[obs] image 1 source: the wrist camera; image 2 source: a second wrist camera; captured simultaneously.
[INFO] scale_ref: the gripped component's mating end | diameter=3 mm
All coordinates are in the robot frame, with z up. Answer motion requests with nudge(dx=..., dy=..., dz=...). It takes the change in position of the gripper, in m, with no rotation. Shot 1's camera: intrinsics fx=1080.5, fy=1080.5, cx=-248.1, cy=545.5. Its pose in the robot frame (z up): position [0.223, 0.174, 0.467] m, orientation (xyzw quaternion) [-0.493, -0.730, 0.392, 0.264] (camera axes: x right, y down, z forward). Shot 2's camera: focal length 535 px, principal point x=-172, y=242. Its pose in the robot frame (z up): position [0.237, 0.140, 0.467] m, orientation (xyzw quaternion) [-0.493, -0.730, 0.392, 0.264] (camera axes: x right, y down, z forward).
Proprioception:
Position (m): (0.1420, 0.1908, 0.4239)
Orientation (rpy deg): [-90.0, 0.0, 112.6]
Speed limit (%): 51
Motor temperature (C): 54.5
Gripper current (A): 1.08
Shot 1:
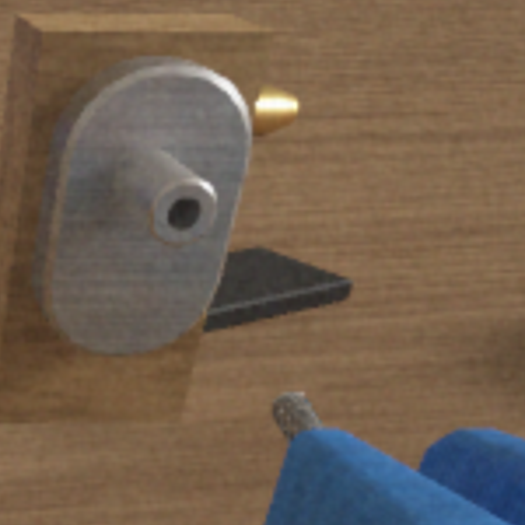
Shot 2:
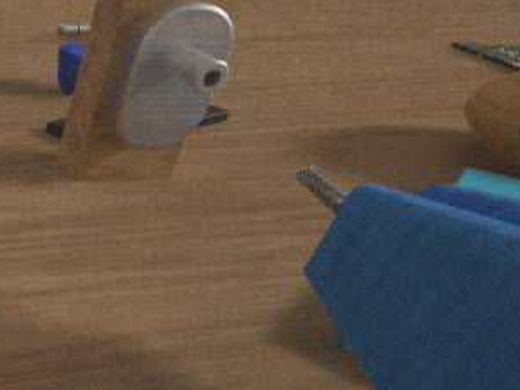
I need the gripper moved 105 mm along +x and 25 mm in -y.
nudge(dx=0.1050, dy=-0.0250, dz=0.0000)
